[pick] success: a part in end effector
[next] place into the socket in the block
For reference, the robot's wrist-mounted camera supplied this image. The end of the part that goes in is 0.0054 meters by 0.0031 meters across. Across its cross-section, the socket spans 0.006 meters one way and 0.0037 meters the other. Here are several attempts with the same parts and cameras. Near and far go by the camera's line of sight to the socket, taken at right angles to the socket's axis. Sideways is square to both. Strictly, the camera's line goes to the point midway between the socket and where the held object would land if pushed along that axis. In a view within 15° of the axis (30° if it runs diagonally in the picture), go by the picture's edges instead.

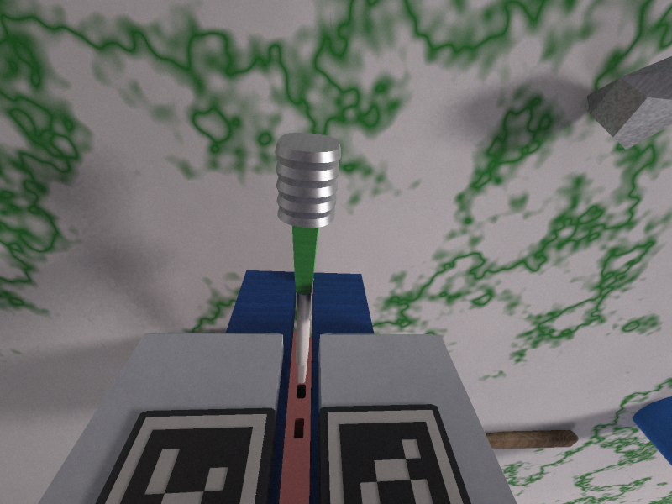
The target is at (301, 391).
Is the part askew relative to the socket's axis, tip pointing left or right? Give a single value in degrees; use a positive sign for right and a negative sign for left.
0.2
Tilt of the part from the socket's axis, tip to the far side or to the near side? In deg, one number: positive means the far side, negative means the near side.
4.6
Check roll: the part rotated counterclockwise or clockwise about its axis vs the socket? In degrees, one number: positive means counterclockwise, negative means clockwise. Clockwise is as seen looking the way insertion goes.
-4.6
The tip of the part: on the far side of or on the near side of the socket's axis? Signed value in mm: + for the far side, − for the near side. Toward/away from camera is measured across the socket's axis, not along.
-3
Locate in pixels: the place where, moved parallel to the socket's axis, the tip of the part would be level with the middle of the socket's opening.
(300, 398)
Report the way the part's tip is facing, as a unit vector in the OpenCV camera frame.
[-0.10, 0.80, 0.59]

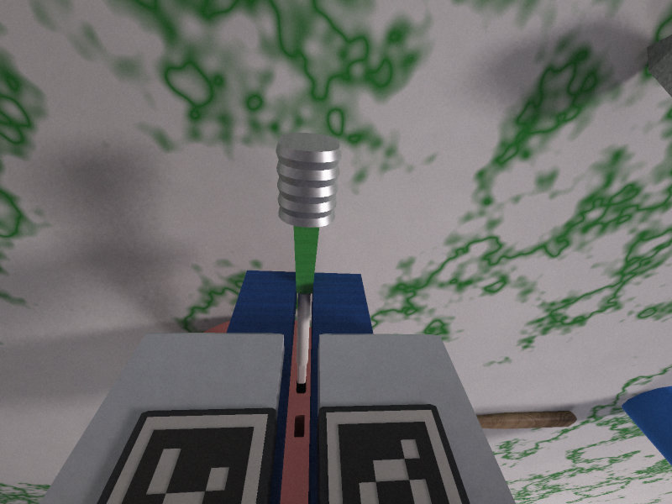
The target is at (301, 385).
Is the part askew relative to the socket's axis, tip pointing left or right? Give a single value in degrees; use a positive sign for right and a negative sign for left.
0.0
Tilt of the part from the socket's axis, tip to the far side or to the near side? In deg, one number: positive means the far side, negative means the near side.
-0.2
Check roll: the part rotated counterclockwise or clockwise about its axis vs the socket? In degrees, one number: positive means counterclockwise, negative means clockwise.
0.0
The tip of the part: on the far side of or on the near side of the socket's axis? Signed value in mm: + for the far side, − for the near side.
0
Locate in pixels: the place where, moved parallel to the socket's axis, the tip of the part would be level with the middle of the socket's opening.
(301, 385)
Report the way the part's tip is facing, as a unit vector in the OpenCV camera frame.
[-0.10, 0.81, 0.59]

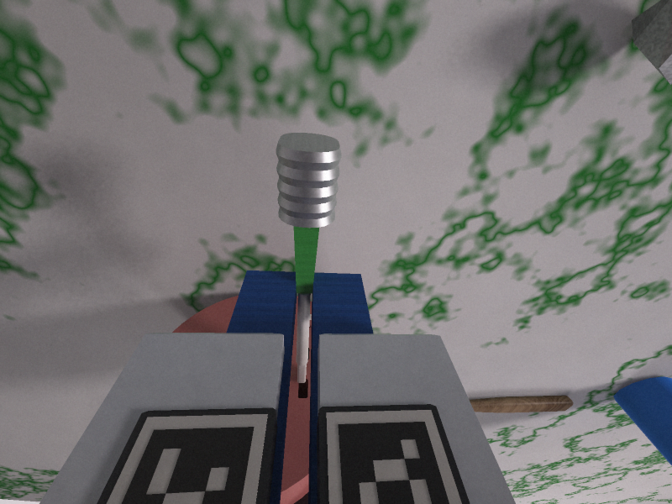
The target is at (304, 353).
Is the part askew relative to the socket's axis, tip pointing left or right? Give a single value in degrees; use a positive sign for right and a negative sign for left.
0.0
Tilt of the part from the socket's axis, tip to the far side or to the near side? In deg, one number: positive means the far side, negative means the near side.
0.0
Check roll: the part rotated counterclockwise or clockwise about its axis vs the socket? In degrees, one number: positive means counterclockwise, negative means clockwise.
0.0
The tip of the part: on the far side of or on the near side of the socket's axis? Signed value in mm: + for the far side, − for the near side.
-9
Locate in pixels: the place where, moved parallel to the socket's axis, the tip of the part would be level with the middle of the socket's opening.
(301, 376)
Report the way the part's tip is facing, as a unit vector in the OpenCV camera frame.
[-0.10, 0.80, 0.59]

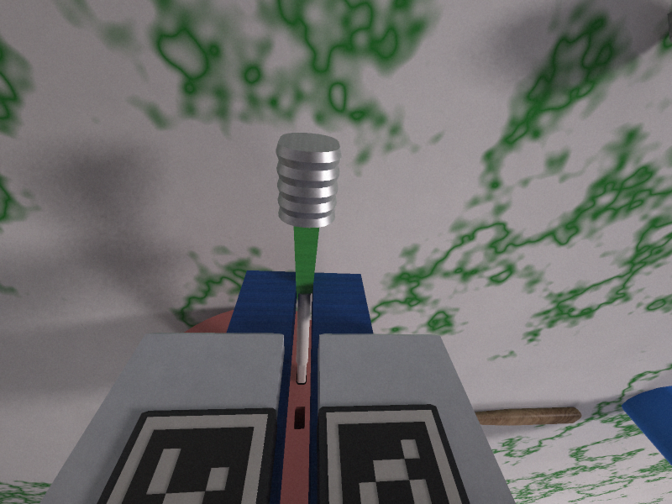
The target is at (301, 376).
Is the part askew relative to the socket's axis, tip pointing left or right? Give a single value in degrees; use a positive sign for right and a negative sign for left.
0.0
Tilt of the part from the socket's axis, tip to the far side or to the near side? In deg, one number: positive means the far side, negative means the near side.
0.0
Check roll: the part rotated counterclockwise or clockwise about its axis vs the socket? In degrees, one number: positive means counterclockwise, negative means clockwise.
0.0
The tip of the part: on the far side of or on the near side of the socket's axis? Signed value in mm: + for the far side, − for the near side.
0
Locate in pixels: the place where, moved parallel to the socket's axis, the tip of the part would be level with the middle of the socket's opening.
(301, 376)
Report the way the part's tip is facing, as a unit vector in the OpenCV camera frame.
[-0.10, 0.80, 0.59]

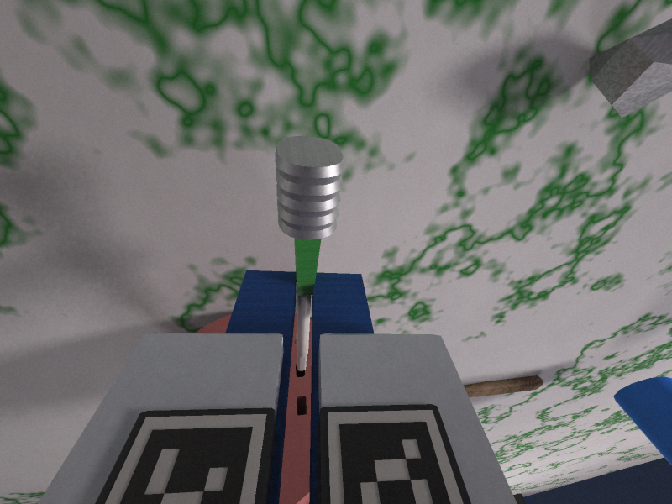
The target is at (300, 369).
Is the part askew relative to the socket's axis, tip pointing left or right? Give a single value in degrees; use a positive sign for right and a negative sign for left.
-0.1
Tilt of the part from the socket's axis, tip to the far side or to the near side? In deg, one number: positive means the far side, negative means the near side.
4.2
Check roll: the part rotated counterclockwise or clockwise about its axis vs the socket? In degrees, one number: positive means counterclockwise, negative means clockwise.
2.3
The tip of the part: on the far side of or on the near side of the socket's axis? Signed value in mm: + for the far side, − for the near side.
-3
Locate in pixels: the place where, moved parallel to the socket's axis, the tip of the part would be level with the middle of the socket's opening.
(300, 377)
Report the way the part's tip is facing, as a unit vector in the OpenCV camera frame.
[-0.11, 0.74, 0.67]

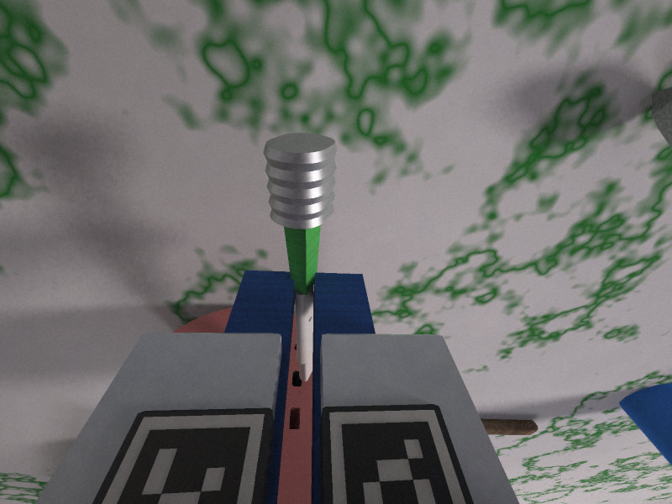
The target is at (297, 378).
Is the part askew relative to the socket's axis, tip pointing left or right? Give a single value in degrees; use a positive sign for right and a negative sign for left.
8.9
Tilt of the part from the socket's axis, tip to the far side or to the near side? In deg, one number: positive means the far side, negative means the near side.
2.5
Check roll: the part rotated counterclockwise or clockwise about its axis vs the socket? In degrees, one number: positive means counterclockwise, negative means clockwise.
-26.6
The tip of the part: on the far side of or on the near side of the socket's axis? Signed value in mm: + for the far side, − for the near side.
0
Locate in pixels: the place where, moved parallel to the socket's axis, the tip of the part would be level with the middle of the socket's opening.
(304, 381)
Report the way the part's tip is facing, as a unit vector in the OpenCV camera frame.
[-0.06, 0.80, 0.60]

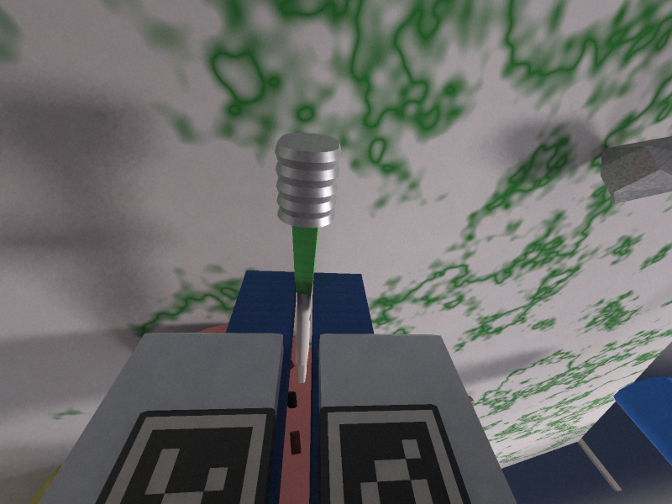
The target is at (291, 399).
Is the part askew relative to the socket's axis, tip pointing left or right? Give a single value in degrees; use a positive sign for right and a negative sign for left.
13.5
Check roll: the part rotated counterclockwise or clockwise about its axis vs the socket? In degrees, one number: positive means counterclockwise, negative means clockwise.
-15.2
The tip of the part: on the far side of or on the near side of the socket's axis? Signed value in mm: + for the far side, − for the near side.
4
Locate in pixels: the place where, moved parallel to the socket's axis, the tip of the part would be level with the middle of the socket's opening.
(294, 389)
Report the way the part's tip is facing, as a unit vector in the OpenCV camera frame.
[-0.10, 0.80, 0.59]

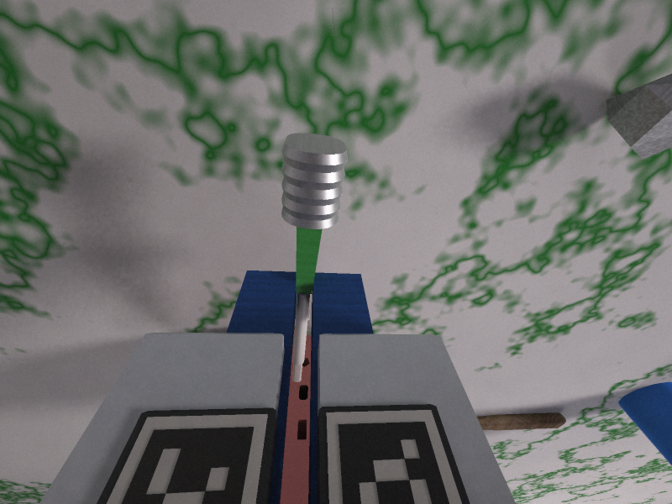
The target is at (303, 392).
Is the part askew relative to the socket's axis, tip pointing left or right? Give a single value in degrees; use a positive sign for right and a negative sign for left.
-2.0
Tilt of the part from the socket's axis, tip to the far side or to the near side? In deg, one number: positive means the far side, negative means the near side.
0.5
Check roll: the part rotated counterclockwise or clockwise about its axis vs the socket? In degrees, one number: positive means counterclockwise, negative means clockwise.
0.0
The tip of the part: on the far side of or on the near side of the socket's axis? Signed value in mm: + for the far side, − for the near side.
-3
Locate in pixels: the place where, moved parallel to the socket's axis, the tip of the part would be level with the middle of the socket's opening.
(296, 398)
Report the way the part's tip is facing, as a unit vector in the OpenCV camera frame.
[-0.13, 0.80, 0.59]
